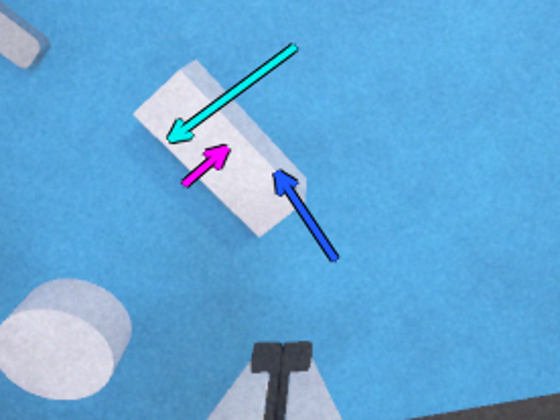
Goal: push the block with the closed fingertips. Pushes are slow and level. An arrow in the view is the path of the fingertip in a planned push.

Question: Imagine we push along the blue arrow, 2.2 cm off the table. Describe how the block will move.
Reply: It slides, and turns counterclockwise by about 10° (seen from above).
